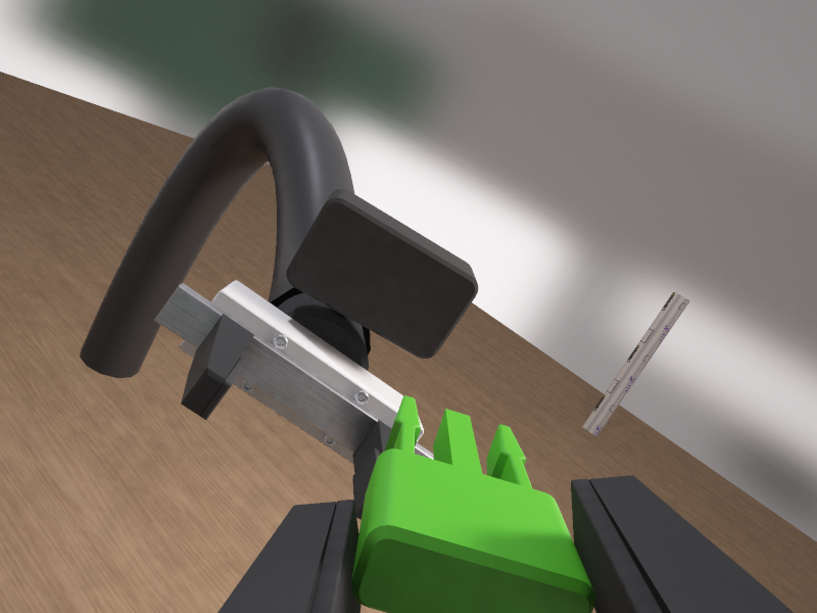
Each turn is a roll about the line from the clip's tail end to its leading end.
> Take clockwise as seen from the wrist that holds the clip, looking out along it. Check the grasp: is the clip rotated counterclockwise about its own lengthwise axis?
no
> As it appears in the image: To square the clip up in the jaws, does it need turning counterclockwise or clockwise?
counterclockwise
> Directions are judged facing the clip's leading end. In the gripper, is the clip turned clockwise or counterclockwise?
counterclockwise
